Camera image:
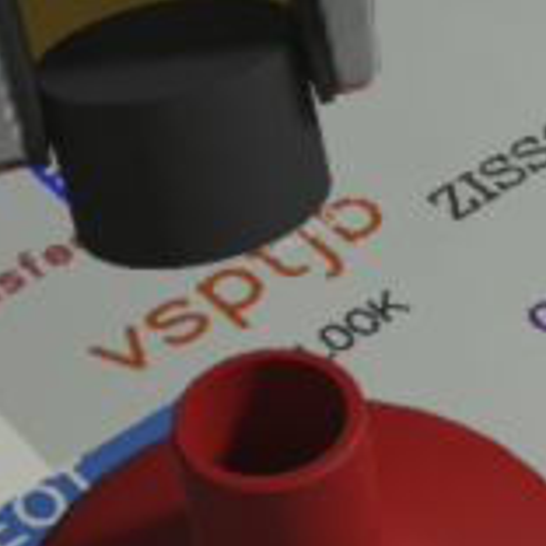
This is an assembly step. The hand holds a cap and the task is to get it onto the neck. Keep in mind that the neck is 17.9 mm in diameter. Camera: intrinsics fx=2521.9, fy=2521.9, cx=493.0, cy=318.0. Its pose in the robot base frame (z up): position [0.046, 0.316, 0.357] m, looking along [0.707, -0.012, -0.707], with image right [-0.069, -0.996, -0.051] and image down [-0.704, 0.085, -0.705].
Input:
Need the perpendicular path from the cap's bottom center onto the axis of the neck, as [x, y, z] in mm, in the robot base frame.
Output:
[-4.9, -3.0, 0.0]
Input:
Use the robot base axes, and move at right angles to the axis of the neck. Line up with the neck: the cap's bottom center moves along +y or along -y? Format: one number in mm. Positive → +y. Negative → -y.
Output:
-3
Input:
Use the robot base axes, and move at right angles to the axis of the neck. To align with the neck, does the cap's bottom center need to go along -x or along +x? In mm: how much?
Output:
-x, 5 mm
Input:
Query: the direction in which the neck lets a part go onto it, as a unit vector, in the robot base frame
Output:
[0.00, 0.00, -1.00]
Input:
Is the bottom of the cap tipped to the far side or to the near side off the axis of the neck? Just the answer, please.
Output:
Near side
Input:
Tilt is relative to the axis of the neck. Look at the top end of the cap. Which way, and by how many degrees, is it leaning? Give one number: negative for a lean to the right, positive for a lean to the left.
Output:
+3°
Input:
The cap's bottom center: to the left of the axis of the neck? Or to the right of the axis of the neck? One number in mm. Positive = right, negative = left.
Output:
-2
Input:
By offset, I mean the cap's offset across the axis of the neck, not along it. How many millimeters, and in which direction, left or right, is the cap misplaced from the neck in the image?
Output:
2 mm, left
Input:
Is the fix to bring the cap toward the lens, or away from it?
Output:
Toward the lens, 5 mm.
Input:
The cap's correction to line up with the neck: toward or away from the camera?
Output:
Toward
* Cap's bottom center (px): (205, 209)
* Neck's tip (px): (268, 415)
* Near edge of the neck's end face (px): (281, 488)
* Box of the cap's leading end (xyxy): [77, 151, 331, 271]
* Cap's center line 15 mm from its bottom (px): (166, 49)
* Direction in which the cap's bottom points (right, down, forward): [0.16, 0.87, 0.47]
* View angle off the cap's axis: 66°
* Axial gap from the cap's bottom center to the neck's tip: 21 mm
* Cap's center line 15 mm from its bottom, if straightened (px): (180, 74)
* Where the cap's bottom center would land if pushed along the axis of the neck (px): (235, 379)
